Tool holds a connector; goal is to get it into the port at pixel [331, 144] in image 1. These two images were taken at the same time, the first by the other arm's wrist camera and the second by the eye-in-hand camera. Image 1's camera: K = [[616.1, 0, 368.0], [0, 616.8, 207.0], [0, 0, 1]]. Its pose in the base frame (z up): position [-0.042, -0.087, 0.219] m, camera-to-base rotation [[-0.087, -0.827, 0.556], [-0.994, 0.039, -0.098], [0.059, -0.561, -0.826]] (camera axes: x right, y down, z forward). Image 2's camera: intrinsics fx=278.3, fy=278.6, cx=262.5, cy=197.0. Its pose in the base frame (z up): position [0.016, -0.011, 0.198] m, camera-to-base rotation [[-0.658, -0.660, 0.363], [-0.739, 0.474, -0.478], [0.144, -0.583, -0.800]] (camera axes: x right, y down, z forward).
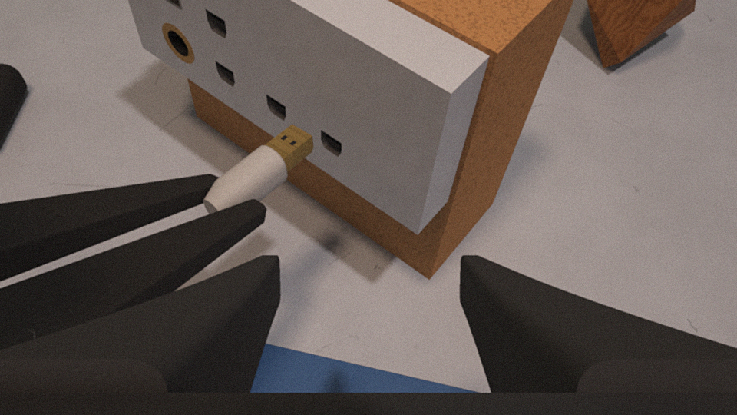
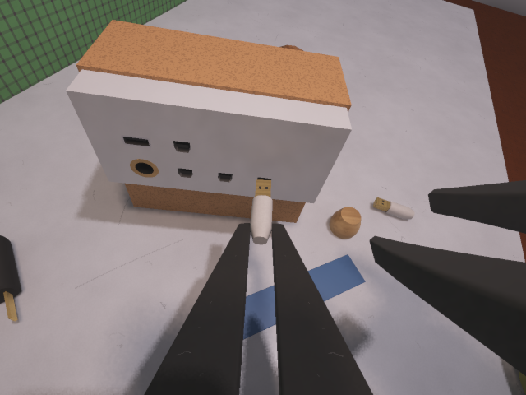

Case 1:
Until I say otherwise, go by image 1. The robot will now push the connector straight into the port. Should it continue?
Not yet. Swing the connector's tail end 2° down in the image, pivoting on its leading end. Turn it 8° clockwise, as seen from its tail end. Shift the connector 7 mm down in the image and 9 mm farther from the camera. Then guide it straight in.
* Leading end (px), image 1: x=303, y=138
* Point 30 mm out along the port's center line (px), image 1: x=264, y=204
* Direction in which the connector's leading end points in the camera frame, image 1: [0.64, -0.60, 0.48]
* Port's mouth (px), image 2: x=263, y=182
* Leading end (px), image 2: x=263, y=184
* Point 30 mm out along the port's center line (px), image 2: x=262, y=225
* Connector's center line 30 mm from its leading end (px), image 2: x=260, y=231
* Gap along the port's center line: 11 mm
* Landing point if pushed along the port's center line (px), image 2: x=264, y=169
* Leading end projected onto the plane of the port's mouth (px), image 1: x=327, y=117
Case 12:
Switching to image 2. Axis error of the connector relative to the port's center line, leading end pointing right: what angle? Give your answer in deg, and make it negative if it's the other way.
+1
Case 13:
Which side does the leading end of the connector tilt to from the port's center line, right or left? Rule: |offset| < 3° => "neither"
neither
